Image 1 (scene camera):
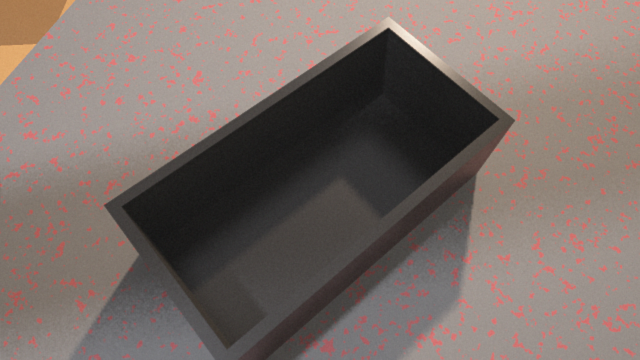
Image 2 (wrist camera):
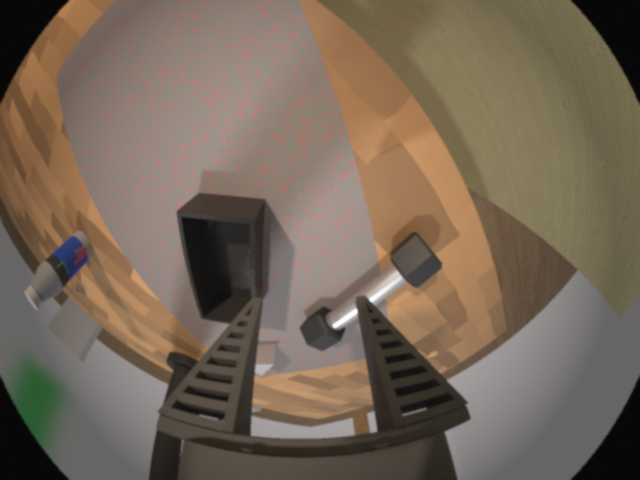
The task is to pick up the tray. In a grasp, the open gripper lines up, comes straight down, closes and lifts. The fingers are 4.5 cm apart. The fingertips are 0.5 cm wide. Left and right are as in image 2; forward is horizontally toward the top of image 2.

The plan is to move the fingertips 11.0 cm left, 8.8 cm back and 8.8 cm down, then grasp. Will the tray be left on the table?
No
